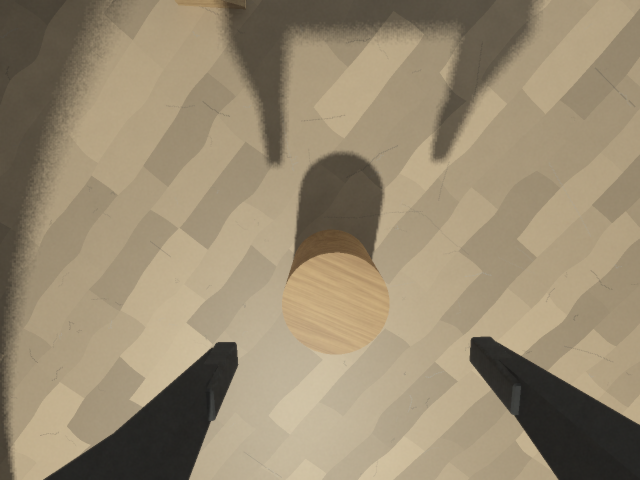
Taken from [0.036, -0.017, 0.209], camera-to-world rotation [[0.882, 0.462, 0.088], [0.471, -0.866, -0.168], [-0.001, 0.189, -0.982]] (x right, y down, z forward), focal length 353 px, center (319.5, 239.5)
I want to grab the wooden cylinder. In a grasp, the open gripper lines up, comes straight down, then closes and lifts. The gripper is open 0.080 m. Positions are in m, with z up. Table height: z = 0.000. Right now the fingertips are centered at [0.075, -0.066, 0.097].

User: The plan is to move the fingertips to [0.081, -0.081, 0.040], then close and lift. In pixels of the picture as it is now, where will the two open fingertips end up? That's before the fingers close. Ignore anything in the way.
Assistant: [260, 326] and [416, 323]

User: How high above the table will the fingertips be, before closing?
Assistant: 0.040 m

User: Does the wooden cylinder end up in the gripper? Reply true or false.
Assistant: false

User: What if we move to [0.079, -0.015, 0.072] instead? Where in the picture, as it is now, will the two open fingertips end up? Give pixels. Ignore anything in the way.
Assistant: [317, 222] and [522, 217]

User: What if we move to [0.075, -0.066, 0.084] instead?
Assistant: [245, 337] and [455, 332]

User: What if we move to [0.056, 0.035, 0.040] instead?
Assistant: [325, 91] and [502, 86]

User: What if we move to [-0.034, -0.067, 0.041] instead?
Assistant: [56, 197] and [224, 193]

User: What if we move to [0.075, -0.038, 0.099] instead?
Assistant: [273, 288] and [517, 282]

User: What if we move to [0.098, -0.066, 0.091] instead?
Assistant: [296, 372] and [514, 367]

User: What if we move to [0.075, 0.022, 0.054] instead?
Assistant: [350, 135] and [539, 130]
